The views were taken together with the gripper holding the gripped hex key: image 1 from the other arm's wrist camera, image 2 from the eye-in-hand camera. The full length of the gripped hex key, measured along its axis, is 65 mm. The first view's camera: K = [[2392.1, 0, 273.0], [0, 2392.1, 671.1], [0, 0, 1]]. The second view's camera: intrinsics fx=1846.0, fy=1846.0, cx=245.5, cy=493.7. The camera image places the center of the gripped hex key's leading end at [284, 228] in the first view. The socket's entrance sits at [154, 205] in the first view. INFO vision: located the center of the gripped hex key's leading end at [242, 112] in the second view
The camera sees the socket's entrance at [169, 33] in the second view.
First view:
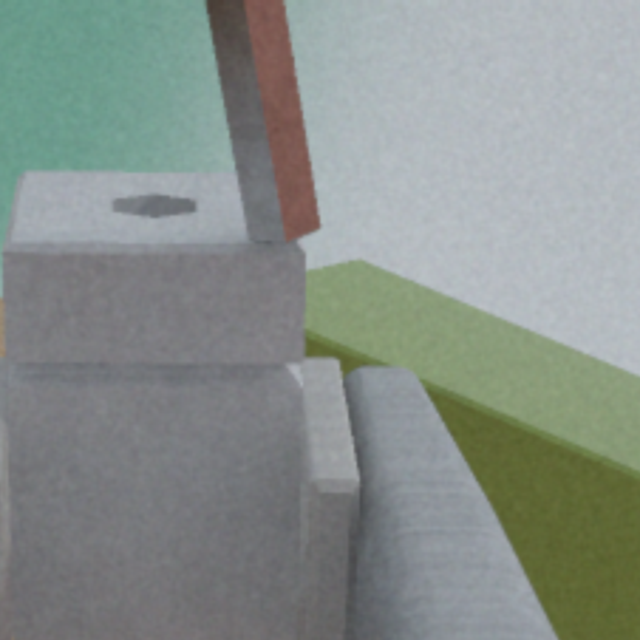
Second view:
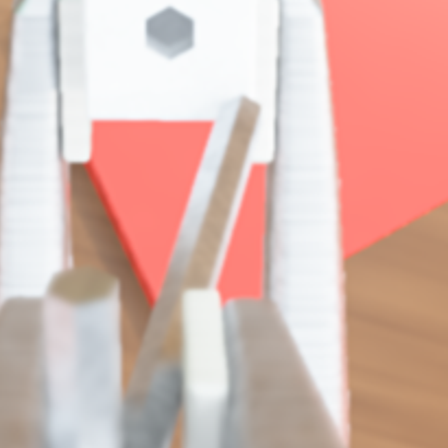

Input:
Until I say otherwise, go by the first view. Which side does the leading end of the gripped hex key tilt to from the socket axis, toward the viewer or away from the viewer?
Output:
Away
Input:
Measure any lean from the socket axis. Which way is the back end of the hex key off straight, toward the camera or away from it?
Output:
Toward the camera, by 10.6°.
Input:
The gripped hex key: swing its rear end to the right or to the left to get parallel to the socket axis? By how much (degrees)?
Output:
Right, 10.4°
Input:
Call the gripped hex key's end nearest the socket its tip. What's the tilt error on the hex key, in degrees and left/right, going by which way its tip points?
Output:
10.4° right
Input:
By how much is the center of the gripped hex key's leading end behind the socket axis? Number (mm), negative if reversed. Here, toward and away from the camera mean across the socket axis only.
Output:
-6.5
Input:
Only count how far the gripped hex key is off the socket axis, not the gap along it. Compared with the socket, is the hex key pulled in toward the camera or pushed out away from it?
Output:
Pulled in
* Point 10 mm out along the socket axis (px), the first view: [153, 3]
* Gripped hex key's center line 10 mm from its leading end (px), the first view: [250, 30]
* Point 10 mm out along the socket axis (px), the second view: [171, 66]
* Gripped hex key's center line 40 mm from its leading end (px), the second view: [160, 378]
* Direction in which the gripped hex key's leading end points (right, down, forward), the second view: [0.14, -0.62, 0.77]
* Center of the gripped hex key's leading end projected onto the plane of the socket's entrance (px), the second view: [242, 110]
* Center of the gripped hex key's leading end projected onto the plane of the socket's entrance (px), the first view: [284, 240]
